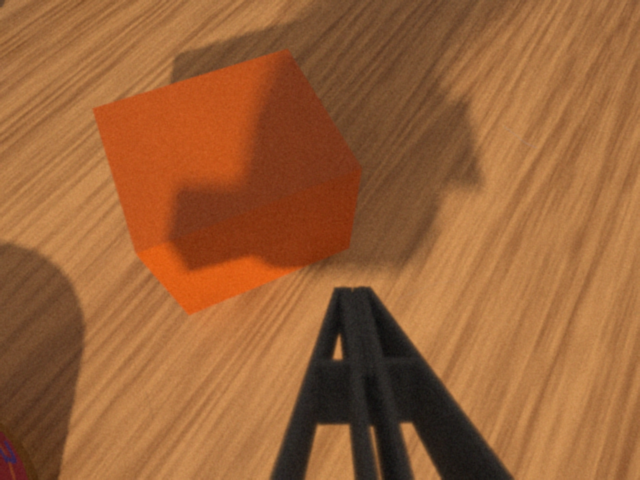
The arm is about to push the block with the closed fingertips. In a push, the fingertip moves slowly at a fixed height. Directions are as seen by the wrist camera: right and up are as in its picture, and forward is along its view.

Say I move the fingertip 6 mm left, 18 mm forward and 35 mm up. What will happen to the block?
It slides, and turns counterclockwise by about 20° (seen from above).
